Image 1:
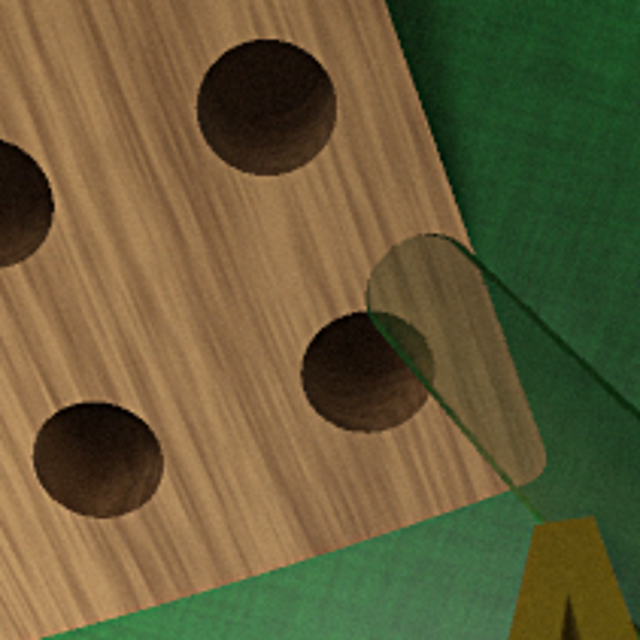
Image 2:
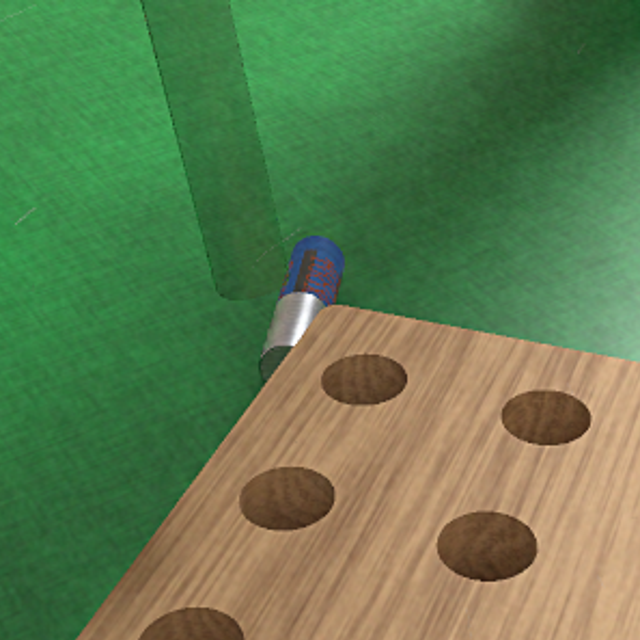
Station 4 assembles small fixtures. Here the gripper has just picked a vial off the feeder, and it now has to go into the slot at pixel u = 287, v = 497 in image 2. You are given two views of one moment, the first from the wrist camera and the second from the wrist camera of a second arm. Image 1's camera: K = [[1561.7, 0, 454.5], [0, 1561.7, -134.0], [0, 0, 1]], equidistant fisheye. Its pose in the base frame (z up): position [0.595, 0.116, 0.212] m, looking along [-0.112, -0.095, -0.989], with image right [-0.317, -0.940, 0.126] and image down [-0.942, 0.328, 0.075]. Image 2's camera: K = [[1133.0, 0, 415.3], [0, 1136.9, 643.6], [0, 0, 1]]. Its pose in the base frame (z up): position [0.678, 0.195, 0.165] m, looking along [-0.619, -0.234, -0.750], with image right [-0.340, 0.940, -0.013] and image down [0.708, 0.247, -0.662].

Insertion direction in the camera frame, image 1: [-0.13, -0.08, 0.99]
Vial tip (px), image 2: (254, 288)
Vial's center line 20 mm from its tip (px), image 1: (507, 380)

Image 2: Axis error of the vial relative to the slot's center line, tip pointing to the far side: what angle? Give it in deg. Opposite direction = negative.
-15.5

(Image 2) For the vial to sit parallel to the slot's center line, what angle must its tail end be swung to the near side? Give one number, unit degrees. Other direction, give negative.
15.5
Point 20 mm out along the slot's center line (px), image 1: (268, 156)
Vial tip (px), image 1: (418, 285)

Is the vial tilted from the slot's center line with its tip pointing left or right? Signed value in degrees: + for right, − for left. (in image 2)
6.1
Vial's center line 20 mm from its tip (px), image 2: (220, 146)
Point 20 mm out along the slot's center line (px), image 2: (273, 392)

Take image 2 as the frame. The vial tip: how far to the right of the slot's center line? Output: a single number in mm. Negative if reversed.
-1

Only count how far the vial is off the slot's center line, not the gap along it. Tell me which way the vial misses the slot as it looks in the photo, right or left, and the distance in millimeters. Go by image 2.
Left, 1 millimeter
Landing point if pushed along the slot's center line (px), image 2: (273, 428)
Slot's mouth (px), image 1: (266, 108)

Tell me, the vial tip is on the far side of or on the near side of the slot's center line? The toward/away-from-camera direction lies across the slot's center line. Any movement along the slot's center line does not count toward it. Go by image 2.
Far side

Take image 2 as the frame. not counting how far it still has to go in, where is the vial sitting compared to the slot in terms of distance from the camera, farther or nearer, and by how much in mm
farther, 18 mm
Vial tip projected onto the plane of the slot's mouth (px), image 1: (394, 205)
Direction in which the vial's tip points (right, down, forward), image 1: [-0.39, -0.17, 0.91]
